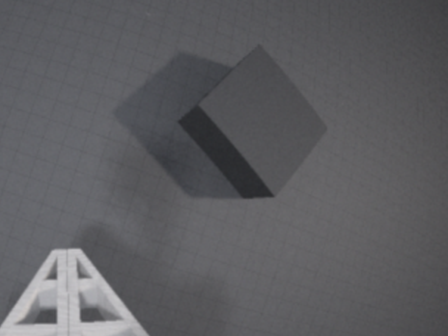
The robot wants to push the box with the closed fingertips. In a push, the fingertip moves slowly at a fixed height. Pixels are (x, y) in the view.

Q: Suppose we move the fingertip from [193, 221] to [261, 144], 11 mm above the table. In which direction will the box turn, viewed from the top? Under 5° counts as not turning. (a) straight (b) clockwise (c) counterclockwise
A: c
